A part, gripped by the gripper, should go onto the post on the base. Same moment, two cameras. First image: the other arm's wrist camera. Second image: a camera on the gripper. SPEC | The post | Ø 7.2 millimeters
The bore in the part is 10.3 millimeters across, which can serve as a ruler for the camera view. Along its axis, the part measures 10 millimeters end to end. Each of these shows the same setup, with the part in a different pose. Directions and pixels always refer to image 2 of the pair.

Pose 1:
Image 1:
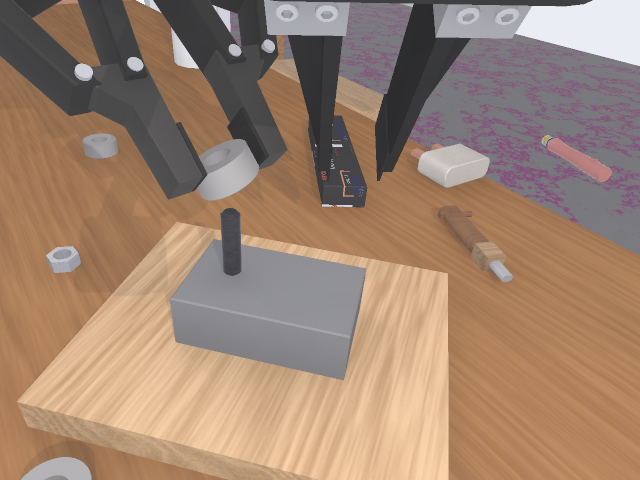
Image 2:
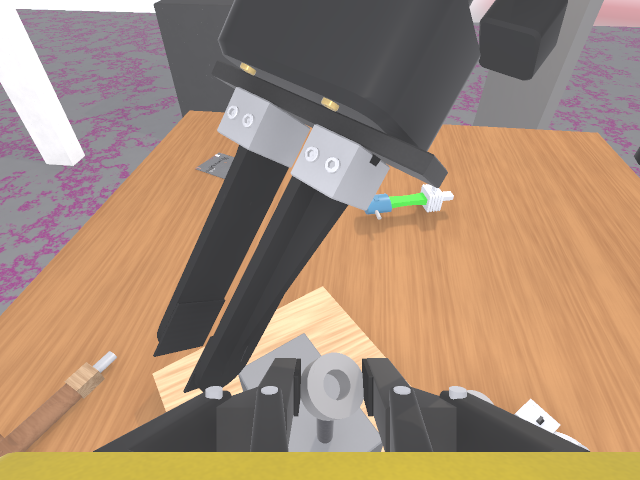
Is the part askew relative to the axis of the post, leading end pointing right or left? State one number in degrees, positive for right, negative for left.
-20
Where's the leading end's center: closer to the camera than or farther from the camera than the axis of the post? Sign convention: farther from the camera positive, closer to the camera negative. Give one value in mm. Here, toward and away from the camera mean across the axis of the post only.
+2
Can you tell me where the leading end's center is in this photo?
(327, 388)
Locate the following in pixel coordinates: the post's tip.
(325, 408)
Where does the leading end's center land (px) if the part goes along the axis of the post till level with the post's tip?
(326, 403)

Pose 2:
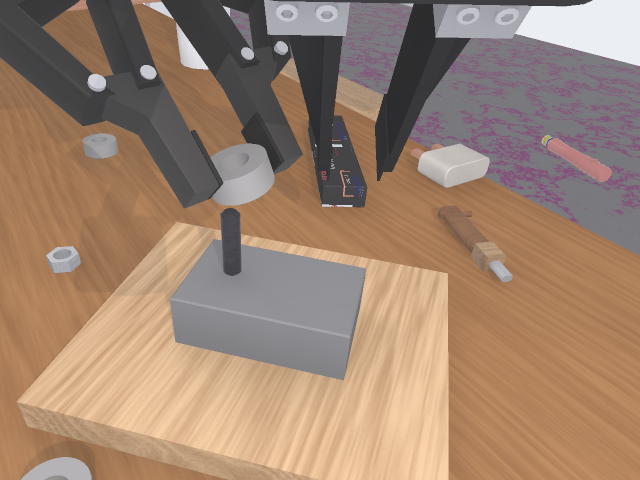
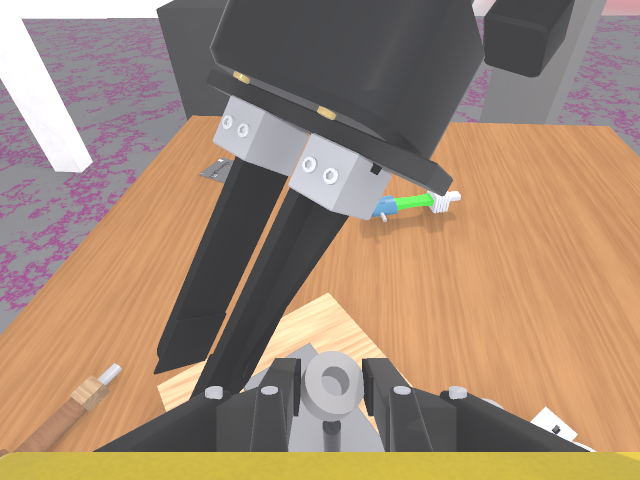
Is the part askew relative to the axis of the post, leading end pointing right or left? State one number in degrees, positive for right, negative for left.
-16
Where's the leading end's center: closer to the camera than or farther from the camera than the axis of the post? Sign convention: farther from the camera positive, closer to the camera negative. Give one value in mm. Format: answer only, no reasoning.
+7
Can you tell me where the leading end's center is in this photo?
(328, 389)
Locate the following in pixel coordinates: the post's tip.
(331, 424)
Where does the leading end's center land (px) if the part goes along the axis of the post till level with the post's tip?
(328, 405)
